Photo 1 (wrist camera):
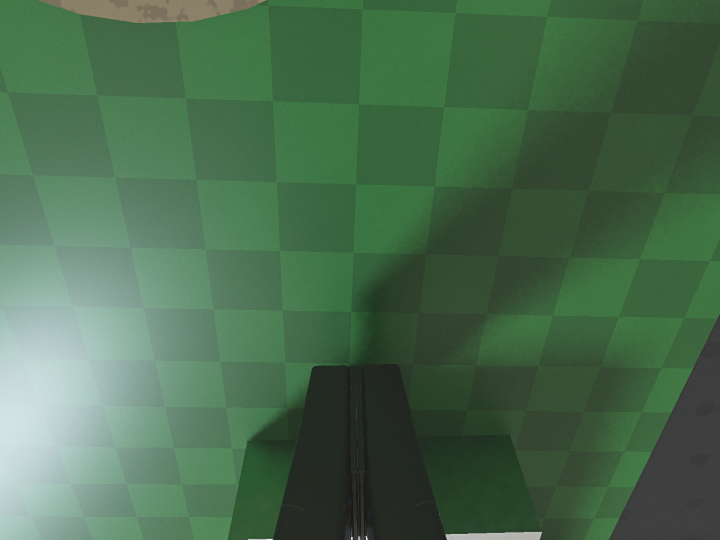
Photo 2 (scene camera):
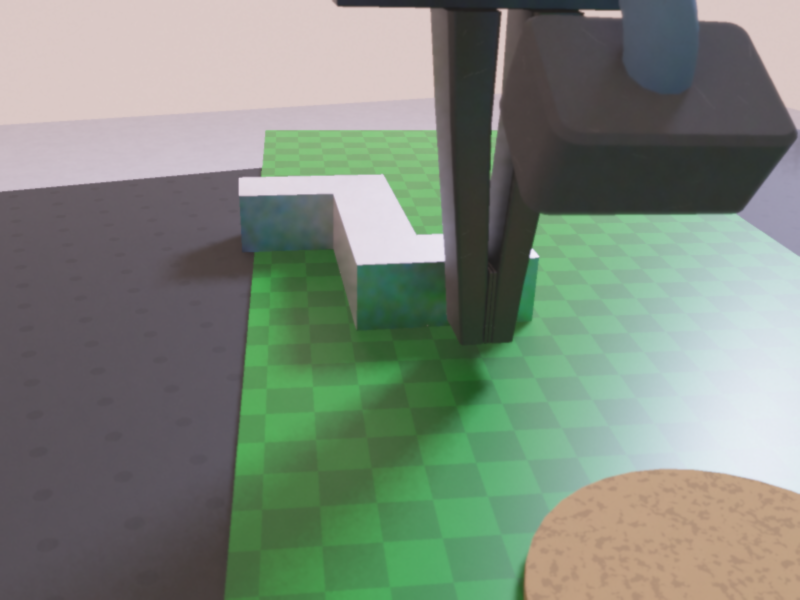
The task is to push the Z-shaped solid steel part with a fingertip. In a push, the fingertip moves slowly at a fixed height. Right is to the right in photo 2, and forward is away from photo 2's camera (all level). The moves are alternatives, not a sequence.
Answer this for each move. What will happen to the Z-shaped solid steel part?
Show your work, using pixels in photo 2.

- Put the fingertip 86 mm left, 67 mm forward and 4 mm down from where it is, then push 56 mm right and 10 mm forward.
Center of mass: (371, 242)
Path: (266, 261) to (396, 256)
The line of the push goes through the center of mass.
That leaves almost no lever to turn it.
Answer: It slides along with almost no turn.

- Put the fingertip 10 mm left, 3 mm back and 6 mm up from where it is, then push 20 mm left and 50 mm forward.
Center of mass: (371, 242)
Path: (452, 318) to (396, 262)
The line of the push goes through the center of mass.
That leaves almost no lever to turn it.
Answer: It slides along with almost no turn.

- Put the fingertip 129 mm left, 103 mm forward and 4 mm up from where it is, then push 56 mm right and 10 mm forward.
Center of mass: (371, 242)
Path: (185, 214) to (307, 210)
Looking along the push, its line passes 43 mm left of the center of mass.
Pushing on the left turns it clockwise.
Answer: It slides, and turns clockwise by about 15° (seen from above).

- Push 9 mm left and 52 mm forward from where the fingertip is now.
Center of mass: (371, 242)
Path: (478, 329) to (445, 271)
Looking along the push, its line passes 27 mm right of the center of mass.
Pushing on the right turns it counterclockwise.
Answer: It slides, and turns counterclockwise by about 10° (seen from above).

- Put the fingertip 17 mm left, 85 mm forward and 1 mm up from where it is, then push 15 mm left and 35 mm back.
Center of mass: (371, 242)
Path: (425, 240) to (392, 270)
Looking along the push, its line passes 19 mm left of the center of mass.
Pushing on the left turns it clockwise.
Answer: It slides, and turns clockwise by about 10° (seen from above).
